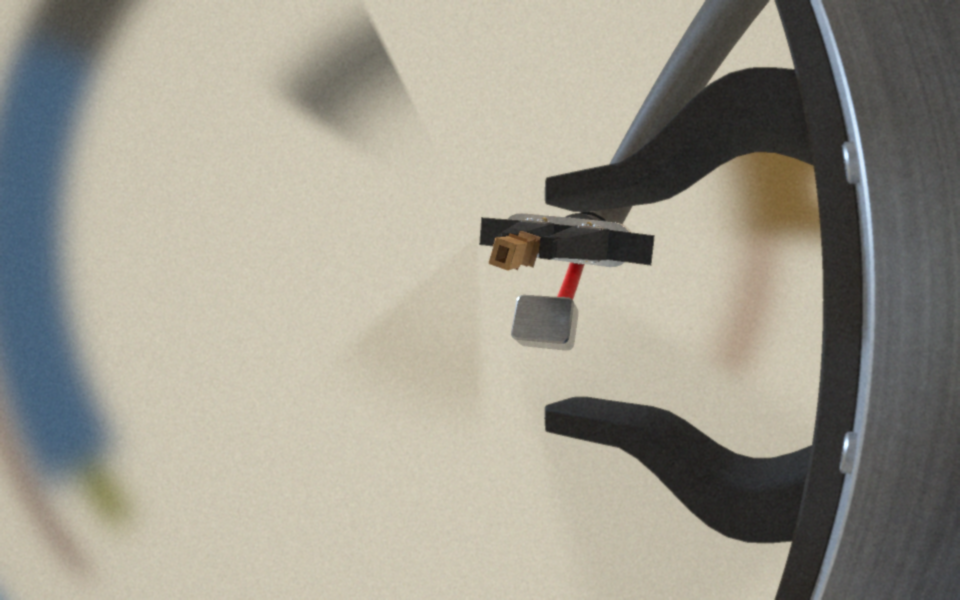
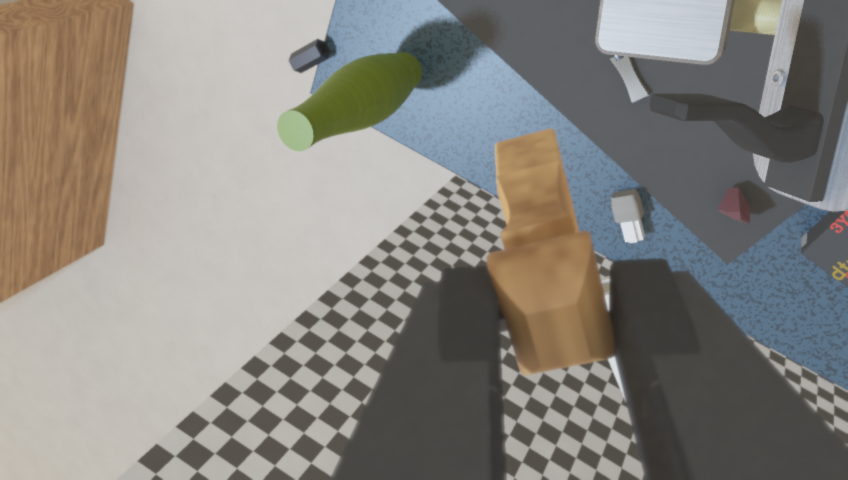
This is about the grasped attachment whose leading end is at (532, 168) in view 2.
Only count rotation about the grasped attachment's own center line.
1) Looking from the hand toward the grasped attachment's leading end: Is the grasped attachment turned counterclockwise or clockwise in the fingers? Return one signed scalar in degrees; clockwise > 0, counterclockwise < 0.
-12

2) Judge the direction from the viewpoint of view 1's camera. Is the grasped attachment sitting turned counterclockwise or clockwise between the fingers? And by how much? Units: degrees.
Clockwise, 12°

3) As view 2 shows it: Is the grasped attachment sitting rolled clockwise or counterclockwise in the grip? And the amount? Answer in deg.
Counterclockwise, 12°
